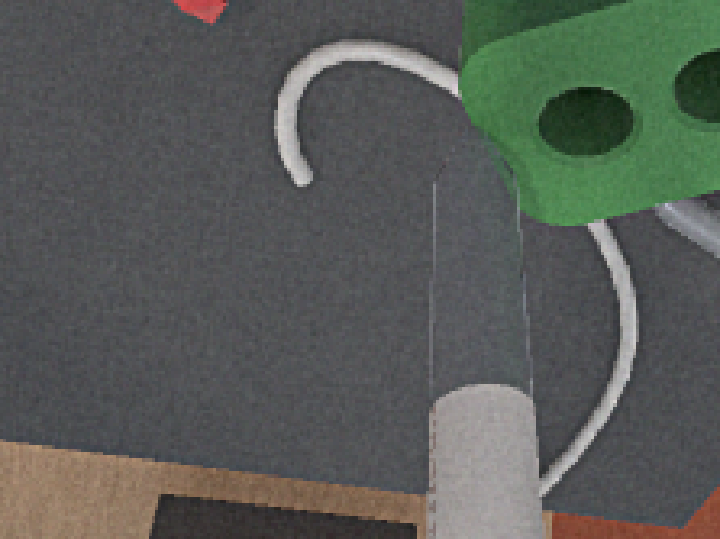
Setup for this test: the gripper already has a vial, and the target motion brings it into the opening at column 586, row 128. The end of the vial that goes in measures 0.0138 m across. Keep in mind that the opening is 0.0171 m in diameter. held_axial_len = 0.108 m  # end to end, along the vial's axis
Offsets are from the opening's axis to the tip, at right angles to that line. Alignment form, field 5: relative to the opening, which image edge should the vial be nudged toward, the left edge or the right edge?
Right edge

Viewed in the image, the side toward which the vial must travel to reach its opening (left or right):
Right

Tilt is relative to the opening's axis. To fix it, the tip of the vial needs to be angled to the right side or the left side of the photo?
It needs to be angled to the right side.
